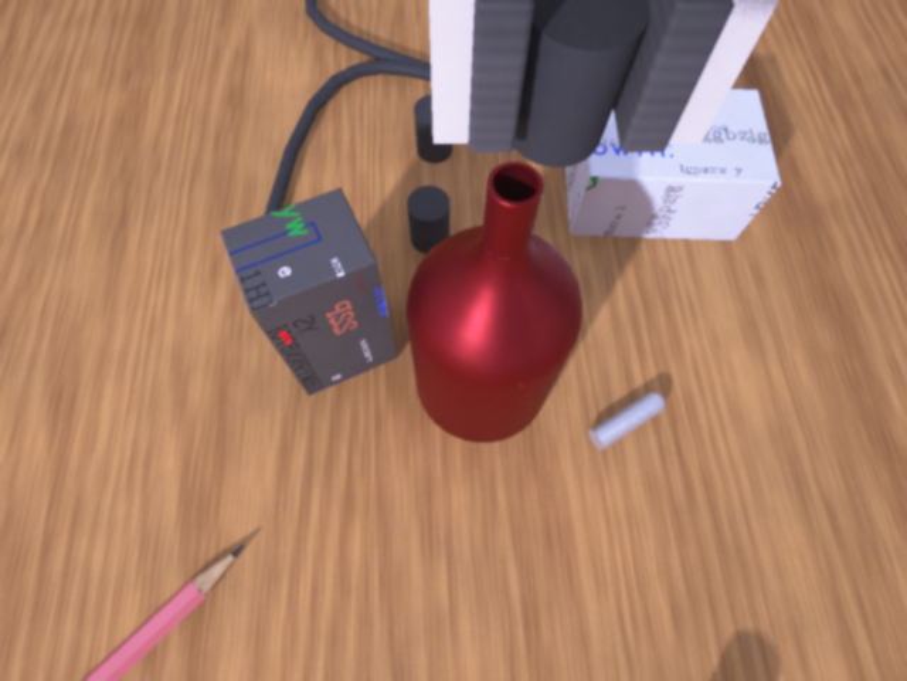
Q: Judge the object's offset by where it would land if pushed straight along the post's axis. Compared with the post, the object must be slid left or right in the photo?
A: Left
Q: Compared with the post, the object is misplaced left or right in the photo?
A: Right
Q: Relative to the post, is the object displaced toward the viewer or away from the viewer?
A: Away from the viewer
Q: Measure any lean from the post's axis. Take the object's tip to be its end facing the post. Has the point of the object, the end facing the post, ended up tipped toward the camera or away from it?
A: Away from it
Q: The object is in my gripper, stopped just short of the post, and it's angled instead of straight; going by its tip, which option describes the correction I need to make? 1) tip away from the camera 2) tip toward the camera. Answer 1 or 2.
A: 2
